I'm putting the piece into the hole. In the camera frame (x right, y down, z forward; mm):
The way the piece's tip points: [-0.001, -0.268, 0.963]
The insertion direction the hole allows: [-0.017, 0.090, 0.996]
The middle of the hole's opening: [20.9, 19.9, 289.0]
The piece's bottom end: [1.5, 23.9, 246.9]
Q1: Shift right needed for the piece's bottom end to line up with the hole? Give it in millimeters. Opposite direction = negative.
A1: +20.2
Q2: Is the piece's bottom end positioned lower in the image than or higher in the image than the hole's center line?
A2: lower
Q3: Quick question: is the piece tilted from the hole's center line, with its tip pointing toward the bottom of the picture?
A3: no
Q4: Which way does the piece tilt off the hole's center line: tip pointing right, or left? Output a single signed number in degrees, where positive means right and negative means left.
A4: +0.9
